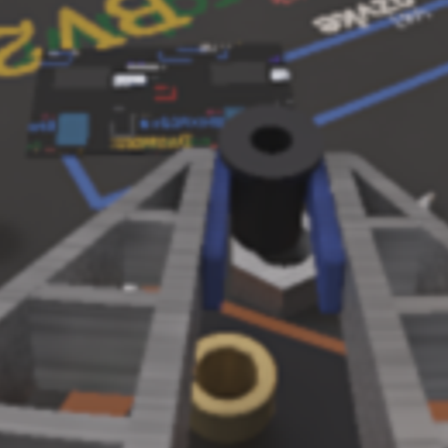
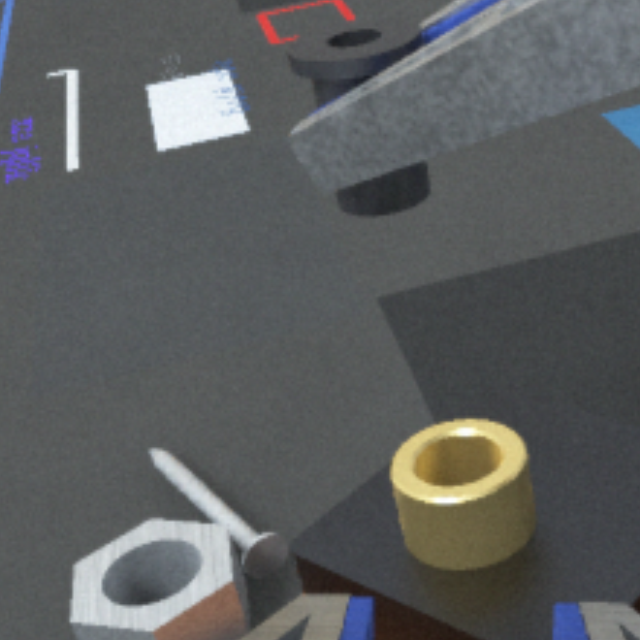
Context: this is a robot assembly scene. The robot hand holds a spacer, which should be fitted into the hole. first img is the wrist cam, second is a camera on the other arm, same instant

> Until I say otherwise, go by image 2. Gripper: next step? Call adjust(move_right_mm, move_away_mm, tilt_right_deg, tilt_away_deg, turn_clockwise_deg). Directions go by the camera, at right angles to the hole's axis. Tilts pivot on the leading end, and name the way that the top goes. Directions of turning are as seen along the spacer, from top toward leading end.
adjust(2.8, -7.8, 0, 0, 0)
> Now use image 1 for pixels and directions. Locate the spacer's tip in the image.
(266, 228)
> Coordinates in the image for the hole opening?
(227, 372)
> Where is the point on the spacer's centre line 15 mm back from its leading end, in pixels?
(270, 159)
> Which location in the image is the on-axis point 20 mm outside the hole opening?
(226, 307)
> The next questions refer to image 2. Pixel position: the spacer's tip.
(384, 196)
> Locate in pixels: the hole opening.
(457, 457)
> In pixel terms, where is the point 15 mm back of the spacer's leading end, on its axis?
(360, 72)
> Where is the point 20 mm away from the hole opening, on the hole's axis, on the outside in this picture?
(432, 320)
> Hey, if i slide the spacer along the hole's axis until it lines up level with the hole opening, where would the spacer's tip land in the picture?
(429, 427)
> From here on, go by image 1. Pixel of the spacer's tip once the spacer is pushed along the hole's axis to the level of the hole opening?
(260, 347)
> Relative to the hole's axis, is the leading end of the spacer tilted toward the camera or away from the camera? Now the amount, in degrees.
0°
